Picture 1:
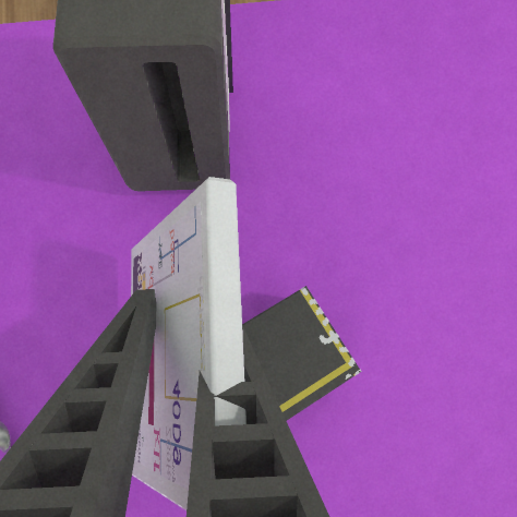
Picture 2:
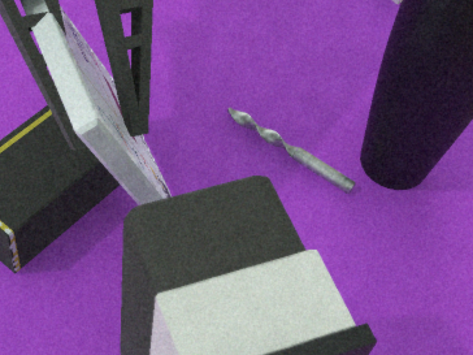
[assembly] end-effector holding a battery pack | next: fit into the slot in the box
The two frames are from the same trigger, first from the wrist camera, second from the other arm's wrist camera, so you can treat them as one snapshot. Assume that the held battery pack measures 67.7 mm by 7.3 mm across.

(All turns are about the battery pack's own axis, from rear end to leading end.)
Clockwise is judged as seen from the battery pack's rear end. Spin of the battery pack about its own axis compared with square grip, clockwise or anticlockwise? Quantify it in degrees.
clockwise, 25 degrees

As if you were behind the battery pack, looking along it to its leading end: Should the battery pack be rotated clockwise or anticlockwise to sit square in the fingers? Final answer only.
anticlockwise

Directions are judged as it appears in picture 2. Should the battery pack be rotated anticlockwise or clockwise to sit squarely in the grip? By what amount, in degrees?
clockwise, 25 degrees

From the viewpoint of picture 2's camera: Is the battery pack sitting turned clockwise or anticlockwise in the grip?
anticlockwise
